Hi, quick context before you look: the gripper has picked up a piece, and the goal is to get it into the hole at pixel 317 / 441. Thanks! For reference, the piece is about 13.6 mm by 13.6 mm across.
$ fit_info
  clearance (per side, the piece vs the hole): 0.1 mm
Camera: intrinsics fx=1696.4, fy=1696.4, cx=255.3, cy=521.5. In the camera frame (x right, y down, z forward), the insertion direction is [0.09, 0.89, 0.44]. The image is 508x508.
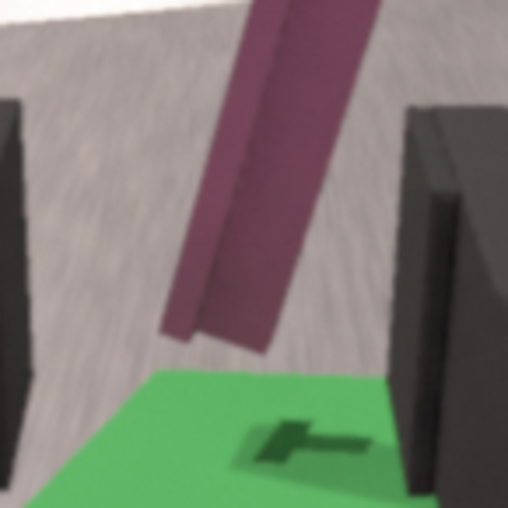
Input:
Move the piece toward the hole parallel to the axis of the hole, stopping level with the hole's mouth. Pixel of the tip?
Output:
(229, 427)
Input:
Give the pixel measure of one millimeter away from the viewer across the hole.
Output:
3.1
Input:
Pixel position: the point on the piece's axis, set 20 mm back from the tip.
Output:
(262, 190)
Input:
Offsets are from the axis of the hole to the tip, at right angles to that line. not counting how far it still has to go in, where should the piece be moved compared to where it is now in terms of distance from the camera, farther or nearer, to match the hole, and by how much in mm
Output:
nearer, 7.5 mm
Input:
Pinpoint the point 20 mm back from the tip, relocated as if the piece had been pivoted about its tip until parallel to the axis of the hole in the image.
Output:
(203, 179)
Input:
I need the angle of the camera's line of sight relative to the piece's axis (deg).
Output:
64.9°
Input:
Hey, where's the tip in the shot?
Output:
(219, 331)
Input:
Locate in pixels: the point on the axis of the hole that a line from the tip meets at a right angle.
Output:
(310, 342)
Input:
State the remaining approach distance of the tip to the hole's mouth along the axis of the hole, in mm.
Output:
13.5 mm
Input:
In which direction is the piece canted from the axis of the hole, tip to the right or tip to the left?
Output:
left
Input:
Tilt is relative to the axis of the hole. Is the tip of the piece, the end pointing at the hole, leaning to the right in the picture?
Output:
No
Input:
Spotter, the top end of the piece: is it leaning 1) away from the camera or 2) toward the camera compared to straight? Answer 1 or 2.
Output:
2
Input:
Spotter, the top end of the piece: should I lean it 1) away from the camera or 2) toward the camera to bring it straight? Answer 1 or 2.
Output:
1
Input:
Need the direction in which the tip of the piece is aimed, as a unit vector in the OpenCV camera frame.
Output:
[-0.28, 0.81, 0.51]
